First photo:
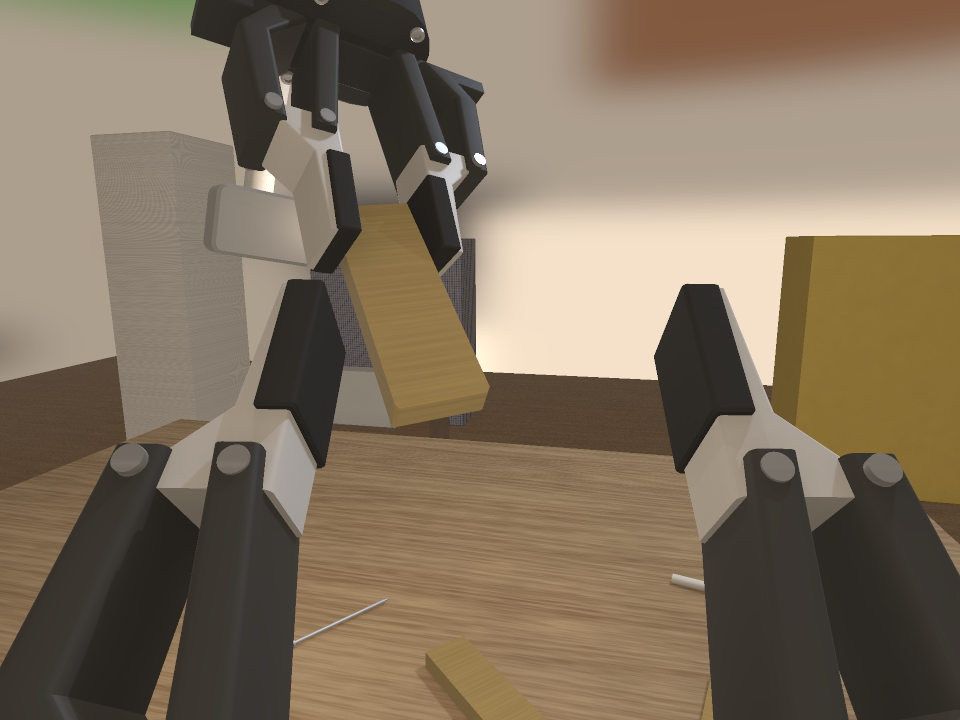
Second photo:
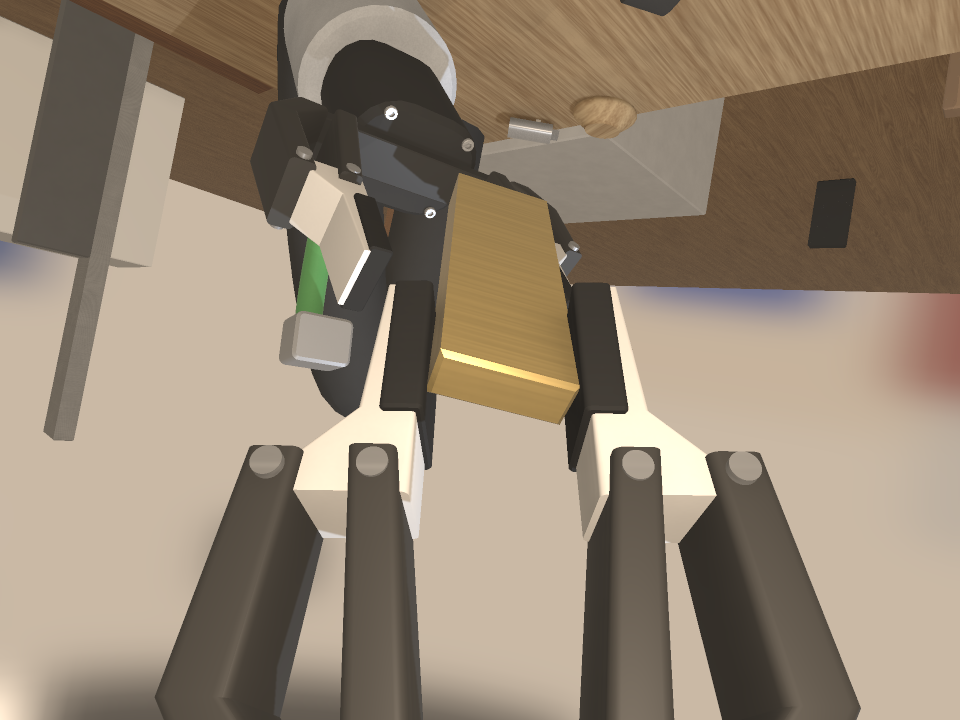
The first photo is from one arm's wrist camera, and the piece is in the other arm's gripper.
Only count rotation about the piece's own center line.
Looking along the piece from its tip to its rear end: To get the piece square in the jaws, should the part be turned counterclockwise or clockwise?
Clockwise

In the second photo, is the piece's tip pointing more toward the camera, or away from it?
Away
